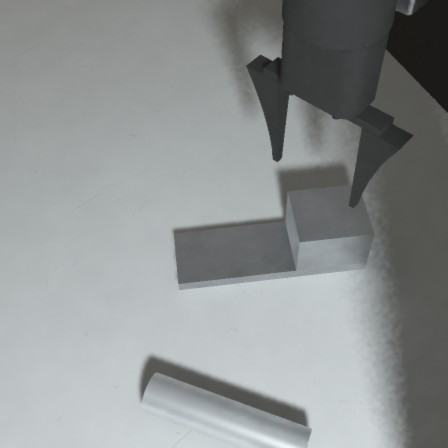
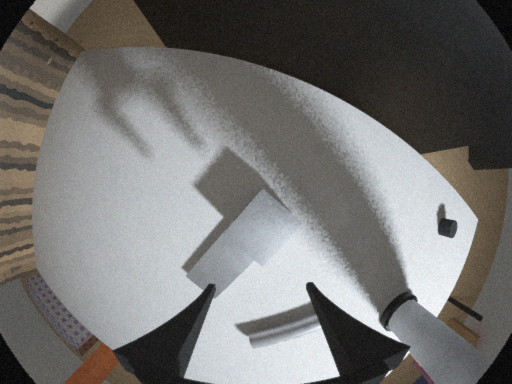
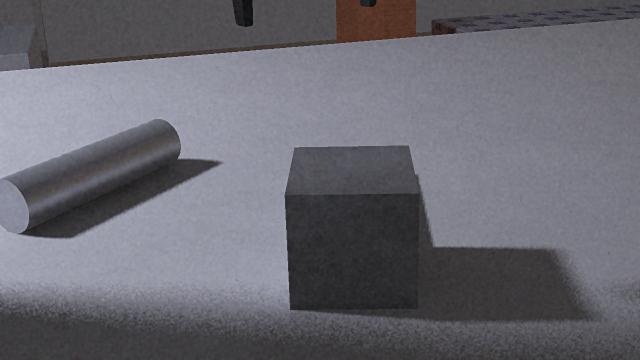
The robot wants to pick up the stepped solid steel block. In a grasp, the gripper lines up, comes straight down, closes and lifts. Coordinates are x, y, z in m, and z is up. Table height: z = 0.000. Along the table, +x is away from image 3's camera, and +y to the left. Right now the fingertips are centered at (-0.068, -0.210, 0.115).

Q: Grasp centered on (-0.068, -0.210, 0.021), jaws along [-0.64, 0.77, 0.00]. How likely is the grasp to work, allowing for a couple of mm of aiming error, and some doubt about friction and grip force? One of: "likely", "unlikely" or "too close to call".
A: unlikely
